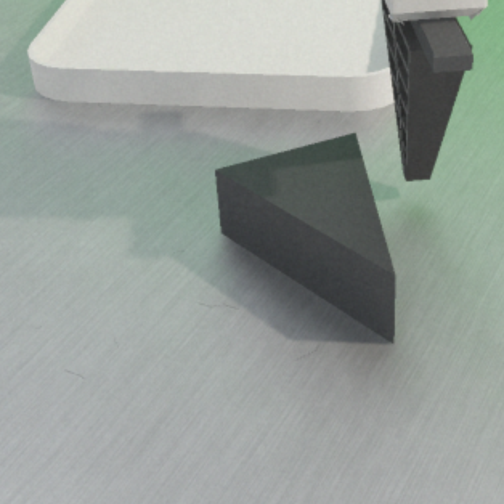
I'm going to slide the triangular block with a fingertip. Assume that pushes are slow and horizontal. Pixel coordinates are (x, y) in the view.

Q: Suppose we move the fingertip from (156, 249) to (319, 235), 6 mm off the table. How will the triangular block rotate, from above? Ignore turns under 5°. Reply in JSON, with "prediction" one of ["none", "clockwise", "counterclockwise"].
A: {"prediction": "clockwise"}
